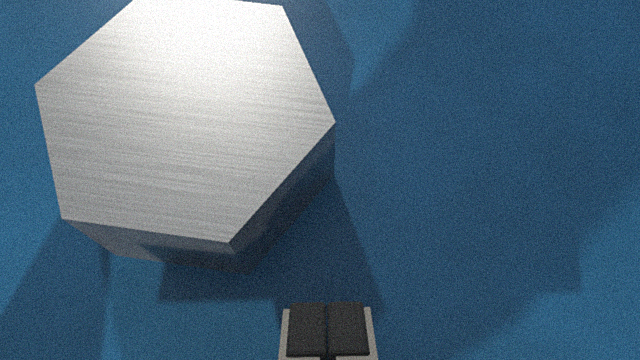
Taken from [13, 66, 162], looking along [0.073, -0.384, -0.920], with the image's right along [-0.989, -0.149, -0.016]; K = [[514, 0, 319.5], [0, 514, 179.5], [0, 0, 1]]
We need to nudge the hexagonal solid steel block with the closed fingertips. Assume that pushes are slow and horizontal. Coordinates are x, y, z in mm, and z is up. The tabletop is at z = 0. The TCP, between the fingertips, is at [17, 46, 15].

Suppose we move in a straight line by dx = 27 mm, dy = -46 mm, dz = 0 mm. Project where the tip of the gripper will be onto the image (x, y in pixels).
[263, 157]

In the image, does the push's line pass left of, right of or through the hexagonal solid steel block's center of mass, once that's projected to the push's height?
Right of it

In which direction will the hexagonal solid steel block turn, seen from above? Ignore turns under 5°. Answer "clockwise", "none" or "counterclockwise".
counterclockwise
